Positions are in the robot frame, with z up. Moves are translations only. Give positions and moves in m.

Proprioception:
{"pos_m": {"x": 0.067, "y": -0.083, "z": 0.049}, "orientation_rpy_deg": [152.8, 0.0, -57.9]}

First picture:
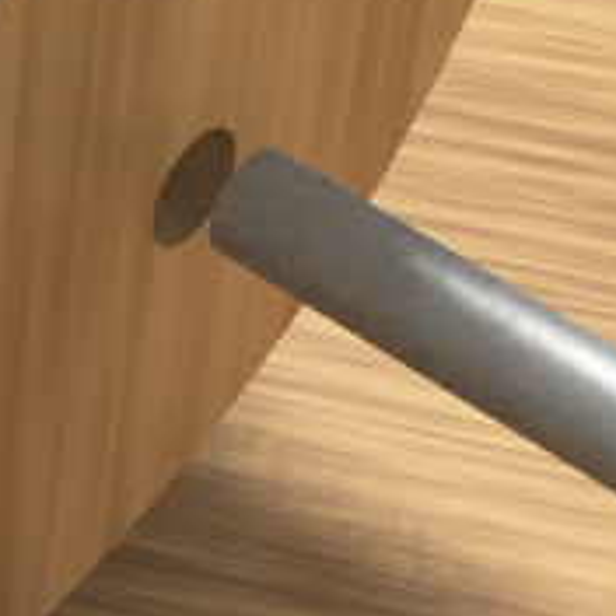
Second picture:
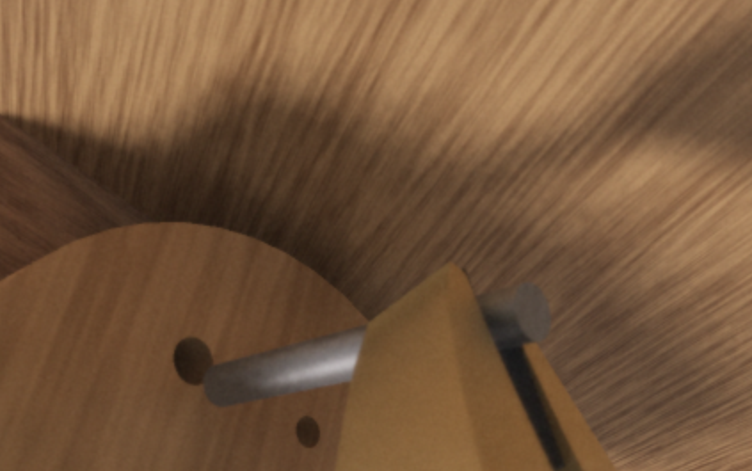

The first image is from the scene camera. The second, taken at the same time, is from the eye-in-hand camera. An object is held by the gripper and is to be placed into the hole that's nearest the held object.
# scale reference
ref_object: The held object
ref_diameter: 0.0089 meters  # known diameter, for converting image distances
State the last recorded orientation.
[152.8, 0.0, -57.9]
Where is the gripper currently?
{"x": 0.067, "y": -0.083, "z": 0.049}
